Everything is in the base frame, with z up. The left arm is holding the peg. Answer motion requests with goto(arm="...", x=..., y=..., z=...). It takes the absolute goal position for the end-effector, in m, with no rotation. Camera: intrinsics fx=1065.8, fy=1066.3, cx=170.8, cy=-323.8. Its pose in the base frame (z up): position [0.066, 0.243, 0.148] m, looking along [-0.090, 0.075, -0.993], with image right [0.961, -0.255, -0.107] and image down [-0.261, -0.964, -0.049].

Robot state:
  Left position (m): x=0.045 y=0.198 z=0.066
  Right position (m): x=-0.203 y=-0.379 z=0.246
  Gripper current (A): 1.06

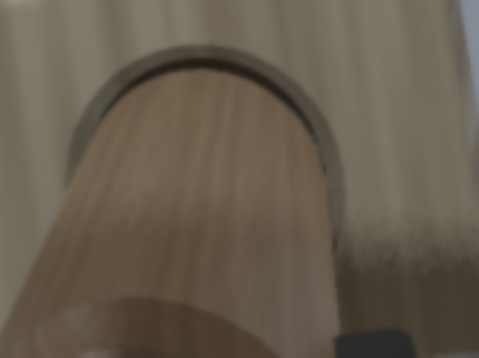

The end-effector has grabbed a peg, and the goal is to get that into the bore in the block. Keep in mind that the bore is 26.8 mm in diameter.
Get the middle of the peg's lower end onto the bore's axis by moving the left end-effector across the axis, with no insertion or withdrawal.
goto(arm="left", x=0.045, y=0.198, z=0.066)
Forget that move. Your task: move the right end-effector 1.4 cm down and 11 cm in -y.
goto(arm="right", x=-0.203, y=-0.489, z=0.232)
